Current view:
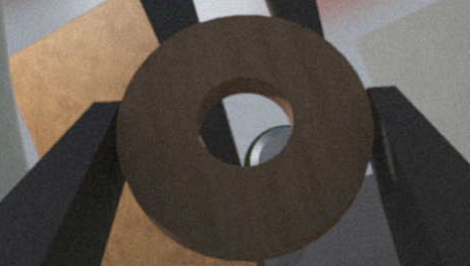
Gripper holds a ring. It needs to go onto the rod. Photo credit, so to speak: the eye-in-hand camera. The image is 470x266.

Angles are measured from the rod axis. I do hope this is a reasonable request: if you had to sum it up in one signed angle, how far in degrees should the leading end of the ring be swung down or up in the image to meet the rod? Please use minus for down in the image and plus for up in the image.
+15.7°

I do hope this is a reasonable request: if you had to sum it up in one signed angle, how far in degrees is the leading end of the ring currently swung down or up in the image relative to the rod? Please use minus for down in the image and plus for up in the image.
-15.7°

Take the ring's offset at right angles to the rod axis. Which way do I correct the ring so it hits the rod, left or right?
right

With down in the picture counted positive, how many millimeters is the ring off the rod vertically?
-5 mm

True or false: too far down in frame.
False

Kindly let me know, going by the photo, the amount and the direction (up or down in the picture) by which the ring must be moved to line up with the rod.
Down, 5 mm
